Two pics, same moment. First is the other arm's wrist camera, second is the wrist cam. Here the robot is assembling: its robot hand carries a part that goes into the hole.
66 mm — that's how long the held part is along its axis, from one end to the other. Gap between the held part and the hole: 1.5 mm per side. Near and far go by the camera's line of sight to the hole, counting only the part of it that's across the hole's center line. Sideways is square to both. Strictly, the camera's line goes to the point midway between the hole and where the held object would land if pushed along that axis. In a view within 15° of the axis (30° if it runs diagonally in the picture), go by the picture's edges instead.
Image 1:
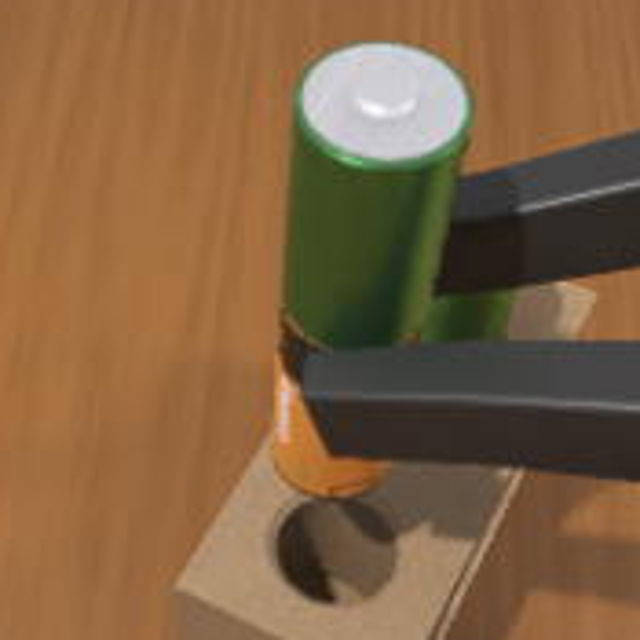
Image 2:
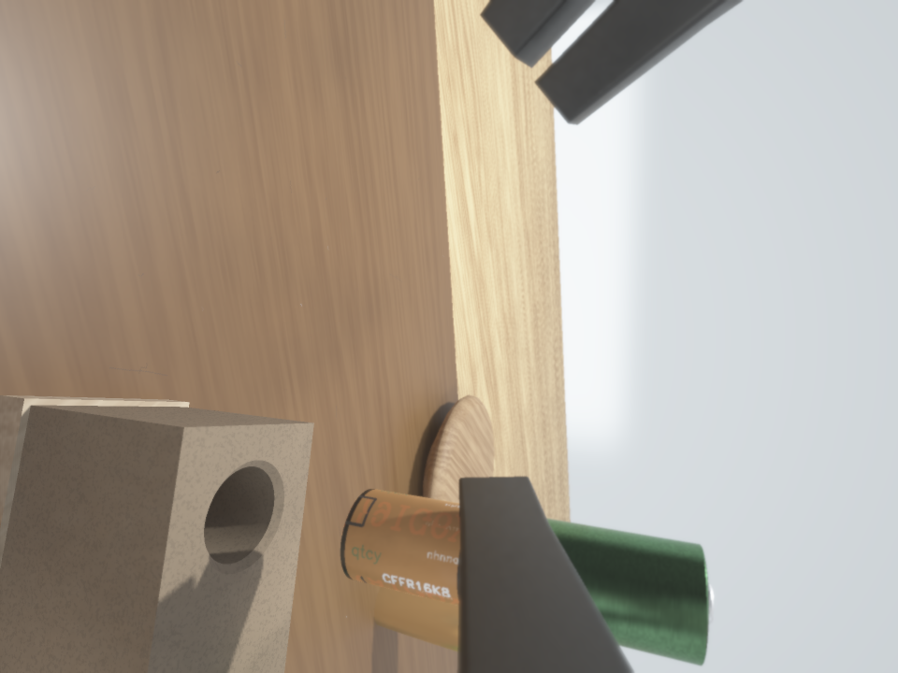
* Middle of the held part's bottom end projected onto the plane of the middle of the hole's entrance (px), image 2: (259, 510)
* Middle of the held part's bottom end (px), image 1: (331, 449)
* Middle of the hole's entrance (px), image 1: (337, 544)
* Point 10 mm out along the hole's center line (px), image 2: (283, 523)
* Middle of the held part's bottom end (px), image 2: (362, 532)
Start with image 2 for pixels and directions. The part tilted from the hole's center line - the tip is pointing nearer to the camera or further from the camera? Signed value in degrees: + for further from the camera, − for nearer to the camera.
0
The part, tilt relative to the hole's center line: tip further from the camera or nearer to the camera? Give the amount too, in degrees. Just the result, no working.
0°
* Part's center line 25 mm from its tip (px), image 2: (474, 555)
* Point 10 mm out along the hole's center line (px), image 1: (343, 515)
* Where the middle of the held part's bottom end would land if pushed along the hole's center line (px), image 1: (317, 536)
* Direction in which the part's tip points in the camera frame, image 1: [0.00, 0.48, 0.88]
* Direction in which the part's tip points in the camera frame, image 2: [-0.93, -0.04, 0.36]
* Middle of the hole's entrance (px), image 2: (247, 515)
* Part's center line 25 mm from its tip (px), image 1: (347, 346)
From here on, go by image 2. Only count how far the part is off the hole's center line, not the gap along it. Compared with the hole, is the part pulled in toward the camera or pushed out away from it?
Pushed out
